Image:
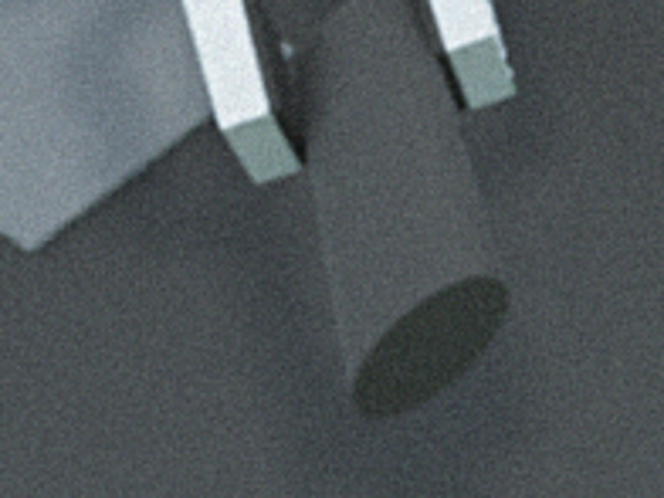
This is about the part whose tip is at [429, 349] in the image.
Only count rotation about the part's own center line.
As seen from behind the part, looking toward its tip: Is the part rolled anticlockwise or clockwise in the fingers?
Clockwise

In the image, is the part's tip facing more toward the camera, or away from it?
Toward
